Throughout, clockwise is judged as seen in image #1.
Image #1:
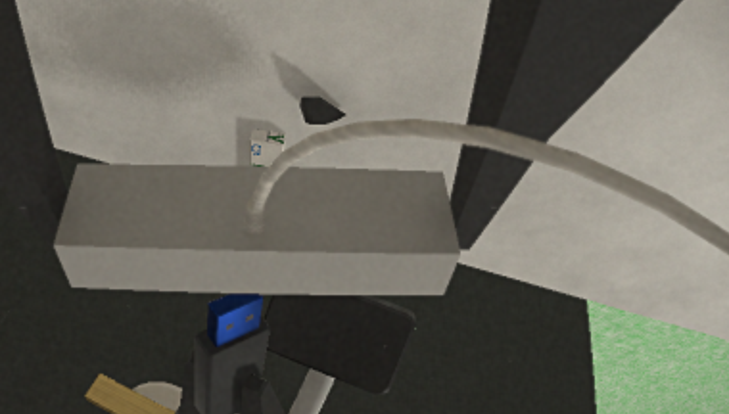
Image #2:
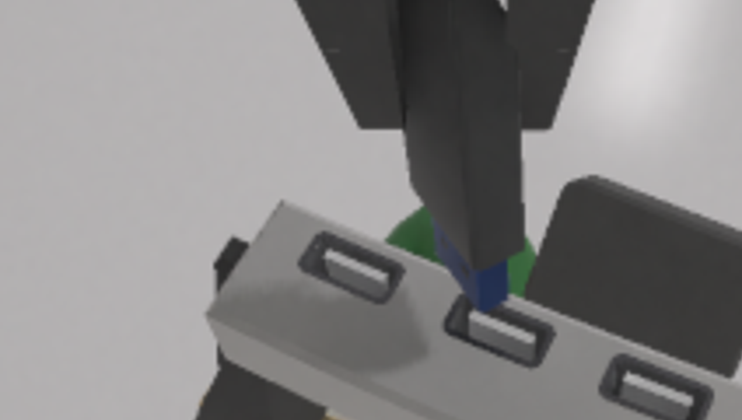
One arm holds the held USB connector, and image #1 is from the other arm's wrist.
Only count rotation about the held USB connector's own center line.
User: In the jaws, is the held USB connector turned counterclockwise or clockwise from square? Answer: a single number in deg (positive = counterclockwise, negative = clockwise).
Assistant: -31
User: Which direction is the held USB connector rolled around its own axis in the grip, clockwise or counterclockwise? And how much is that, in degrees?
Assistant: Clockwise, 31°
